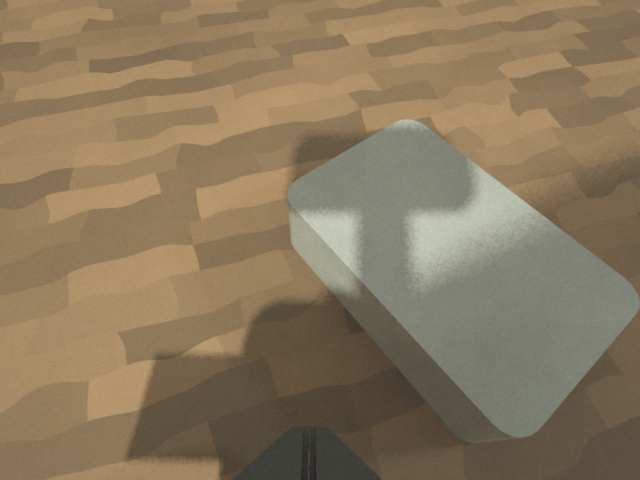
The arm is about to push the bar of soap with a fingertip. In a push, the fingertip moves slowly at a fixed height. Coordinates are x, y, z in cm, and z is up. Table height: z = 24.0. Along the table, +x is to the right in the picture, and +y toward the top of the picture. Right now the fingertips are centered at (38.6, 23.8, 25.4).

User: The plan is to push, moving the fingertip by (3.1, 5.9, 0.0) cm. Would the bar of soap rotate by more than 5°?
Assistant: Yes

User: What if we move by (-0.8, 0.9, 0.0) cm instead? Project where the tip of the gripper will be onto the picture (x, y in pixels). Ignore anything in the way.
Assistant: (277, 397)

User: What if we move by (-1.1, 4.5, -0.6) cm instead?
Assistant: (276, 277)
